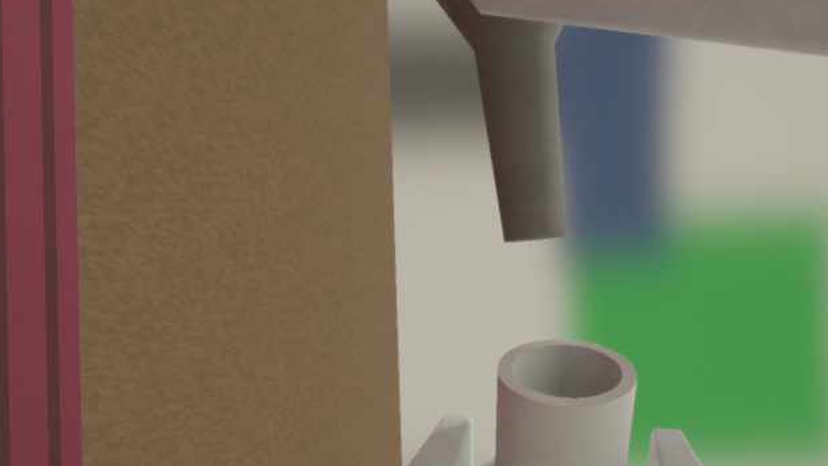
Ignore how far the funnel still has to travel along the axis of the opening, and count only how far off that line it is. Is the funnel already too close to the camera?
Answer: Yes
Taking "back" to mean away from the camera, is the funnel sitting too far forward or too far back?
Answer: too far forward
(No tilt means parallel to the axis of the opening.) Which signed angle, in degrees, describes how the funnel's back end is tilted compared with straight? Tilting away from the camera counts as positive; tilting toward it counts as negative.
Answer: +20°
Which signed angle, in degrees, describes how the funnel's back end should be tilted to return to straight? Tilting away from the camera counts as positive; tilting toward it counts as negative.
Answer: -20°
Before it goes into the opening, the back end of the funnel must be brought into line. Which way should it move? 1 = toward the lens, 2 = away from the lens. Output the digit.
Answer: 1
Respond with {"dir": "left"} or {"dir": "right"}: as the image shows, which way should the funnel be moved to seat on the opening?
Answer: {"dir": "right"}
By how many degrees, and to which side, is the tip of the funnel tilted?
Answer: 10° to the right
